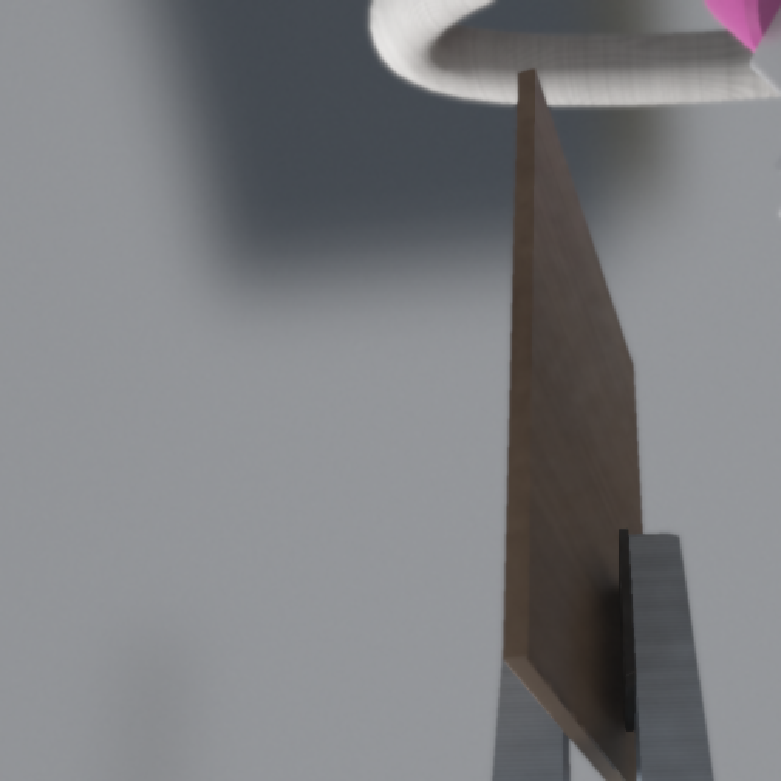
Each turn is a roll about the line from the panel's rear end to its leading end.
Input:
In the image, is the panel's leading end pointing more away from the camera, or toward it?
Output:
away
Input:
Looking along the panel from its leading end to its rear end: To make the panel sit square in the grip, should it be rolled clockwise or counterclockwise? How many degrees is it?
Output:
counterclockwise, 13°
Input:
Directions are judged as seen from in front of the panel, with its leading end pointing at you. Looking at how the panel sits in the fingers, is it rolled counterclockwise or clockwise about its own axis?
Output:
clockwise
